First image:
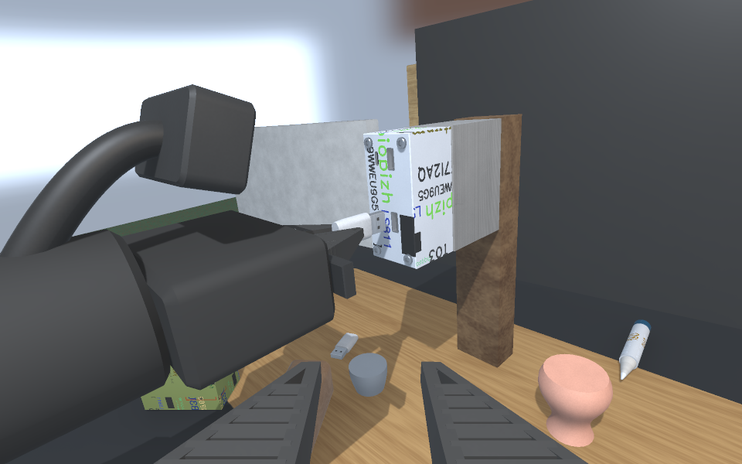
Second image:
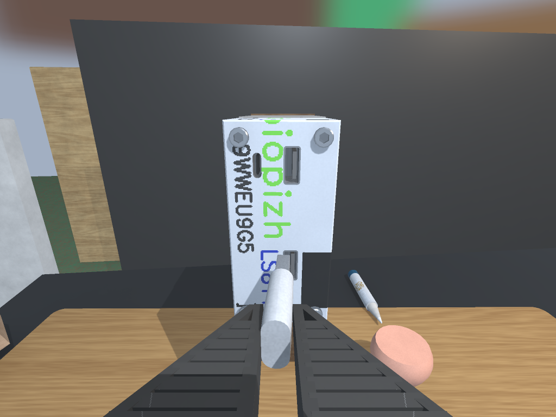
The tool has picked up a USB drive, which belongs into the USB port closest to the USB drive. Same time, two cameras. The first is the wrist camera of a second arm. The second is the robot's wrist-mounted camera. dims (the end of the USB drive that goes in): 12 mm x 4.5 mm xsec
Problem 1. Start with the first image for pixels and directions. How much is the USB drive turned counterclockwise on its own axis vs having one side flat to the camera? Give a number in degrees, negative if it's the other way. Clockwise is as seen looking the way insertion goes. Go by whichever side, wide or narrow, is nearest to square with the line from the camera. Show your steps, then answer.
Across its leading end, its midline runs from [382, 210] to [383, 229]
Square to the camera, that would run from [380, 211] to [385, 229]
So it's rolled about 21° clockwise
Answer: -21

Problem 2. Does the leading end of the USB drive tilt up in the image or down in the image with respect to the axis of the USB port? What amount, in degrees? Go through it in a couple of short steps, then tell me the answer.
Leading end at [383, 220]
10 mm back along its center line: [370, 224]
If it were straight, that would be at [371, 224]
The difference has a component of 0.4 px up in the image
At about 1.67 px/mm, that's 0.4 / 1.67 = 0.2 mm
Its rear end leans asin(0.2 / 10) = 1° that way, so its leading end points down in the image
Answer: Down, 1°

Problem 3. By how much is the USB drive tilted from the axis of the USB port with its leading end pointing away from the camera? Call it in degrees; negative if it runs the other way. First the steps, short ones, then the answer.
Leading end at [383, 220]
10 mm back along its center line: [370, 224]
If it were straight, that would be at [371, 224]
The difference has a component of 0.5 px farther from the camera
At about 1.05 px/mm, that's 0.5 / 1.05 = 0.5 mm
Its rear end leans asin(0.5 / 10) = 3° that way, so its leading end points closer to the camera
Answer: -3

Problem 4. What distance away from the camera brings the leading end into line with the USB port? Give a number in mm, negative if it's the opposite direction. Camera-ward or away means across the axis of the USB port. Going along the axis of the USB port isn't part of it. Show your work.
The first image: leading end at [383, 220], USB port at [394, 222]
The second image: leading end at [283, 269], USB port at [290, 265]
Let g be the gap along the axis, d the offset away from the first image's camera, and s the offset downward in the first image
s ≈ -3.6 mm
In the first image it looks 6.3 mm out along the axis: 0.74 g + 0.68 d + 0.01 s = 6.3
In the second image it looks -2.5 mm across the axis (right is positive): -0.94 d + 0.33 s = -2.5
Solving: g = 7.3 mm, d = 1.4 mm
Answer: -1.4

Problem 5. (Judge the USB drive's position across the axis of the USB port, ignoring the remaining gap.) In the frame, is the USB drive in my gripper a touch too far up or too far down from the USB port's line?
up

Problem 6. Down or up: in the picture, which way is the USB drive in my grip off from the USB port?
up

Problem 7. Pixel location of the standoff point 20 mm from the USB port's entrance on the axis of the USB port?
[371, 230]

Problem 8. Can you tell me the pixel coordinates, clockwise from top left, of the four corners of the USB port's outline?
[391, 212], [396, 213], [398, 232], [392, 231]

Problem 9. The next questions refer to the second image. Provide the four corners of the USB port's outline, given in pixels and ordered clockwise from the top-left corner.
[284, 251], [296, 251], [296, 279], [284, 279]

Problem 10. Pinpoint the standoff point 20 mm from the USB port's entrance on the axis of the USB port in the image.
[291, 297]

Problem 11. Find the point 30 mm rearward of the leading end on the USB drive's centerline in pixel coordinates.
[277, 330]

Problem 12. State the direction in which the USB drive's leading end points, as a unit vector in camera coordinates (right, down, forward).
[0.08, -0.32, 0.94]

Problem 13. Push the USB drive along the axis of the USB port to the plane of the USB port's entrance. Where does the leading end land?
[283, 259]

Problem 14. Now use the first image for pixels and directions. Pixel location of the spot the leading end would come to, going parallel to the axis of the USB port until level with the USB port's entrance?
[391, 217]

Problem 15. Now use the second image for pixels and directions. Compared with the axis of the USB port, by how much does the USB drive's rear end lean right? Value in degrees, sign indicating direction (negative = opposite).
-3

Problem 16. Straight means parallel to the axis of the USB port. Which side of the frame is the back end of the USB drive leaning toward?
Left
